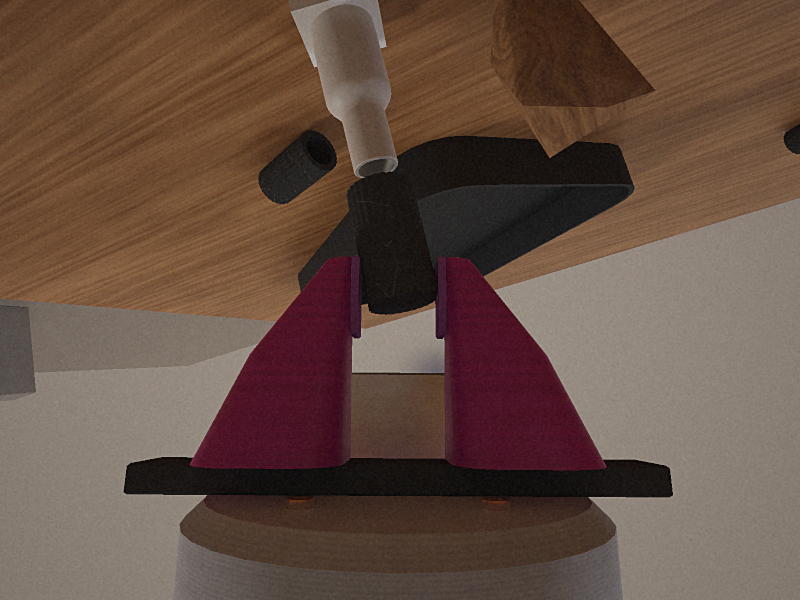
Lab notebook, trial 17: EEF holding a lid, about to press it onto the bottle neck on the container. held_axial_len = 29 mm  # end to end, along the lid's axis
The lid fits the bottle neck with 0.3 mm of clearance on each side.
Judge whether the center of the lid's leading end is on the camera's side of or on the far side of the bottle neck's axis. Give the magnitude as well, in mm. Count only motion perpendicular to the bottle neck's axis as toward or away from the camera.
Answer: 1 mm to the far side

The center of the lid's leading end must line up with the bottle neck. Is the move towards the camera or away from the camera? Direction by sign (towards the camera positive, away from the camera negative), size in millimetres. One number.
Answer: 1

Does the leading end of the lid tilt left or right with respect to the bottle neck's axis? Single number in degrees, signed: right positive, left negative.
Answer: 1

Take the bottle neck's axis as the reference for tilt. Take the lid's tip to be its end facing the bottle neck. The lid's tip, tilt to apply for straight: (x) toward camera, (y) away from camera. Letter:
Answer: x

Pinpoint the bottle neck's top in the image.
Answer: (376, 168)

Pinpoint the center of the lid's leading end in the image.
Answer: (379, 190)

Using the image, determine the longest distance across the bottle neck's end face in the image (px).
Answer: 45

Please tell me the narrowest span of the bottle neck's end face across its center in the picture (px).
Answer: 20

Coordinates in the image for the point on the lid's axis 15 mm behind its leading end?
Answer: (391, 246)

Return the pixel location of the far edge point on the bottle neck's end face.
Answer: (378, 178)

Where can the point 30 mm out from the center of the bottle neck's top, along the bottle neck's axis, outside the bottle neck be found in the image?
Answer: (404, 283)

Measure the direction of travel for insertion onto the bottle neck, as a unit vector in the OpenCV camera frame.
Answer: [-0.23, -0.95, 0.19]

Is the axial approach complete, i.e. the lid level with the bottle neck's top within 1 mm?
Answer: no

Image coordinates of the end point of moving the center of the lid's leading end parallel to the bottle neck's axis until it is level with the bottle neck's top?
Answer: (374, 170)

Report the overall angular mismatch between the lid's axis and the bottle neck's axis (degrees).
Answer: 5
